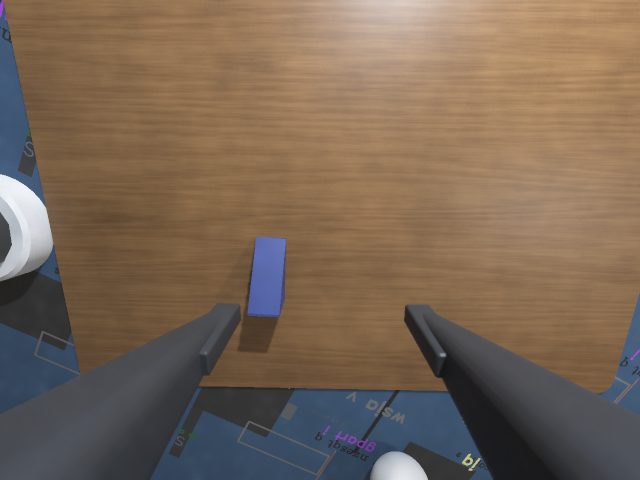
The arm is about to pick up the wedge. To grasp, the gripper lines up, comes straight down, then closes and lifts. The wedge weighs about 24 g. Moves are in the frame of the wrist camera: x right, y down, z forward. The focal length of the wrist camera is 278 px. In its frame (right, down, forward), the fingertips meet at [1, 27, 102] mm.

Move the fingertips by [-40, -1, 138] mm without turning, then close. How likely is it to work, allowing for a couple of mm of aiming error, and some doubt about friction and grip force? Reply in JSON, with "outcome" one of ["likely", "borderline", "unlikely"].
{"outcome": "likely"}

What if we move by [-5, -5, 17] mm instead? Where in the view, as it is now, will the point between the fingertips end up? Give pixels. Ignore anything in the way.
[311, 291]
